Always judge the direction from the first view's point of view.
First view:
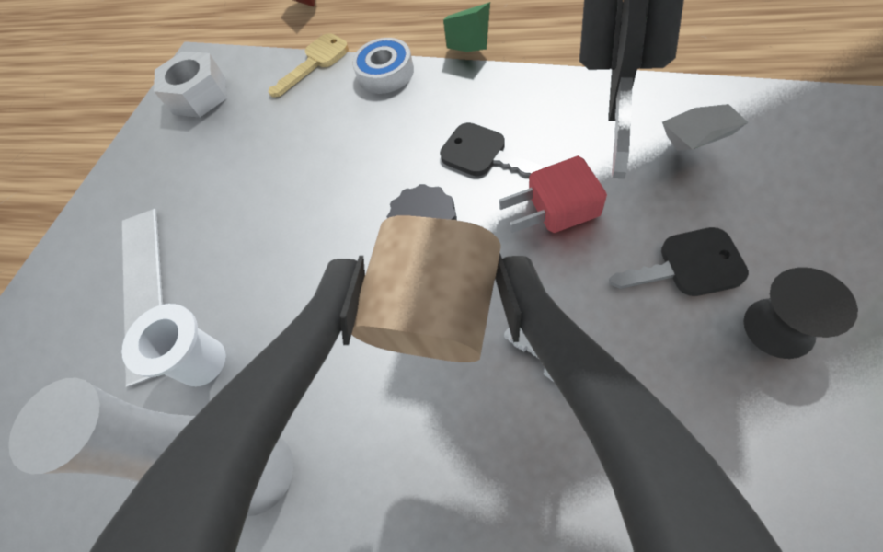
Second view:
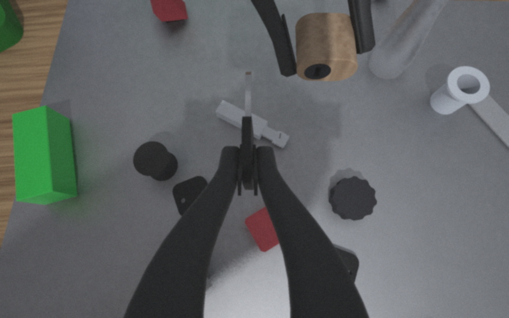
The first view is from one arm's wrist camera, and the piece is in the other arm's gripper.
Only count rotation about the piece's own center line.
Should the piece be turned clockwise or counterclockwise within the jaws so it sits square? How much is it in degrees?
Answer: Counterclockwise, 3°
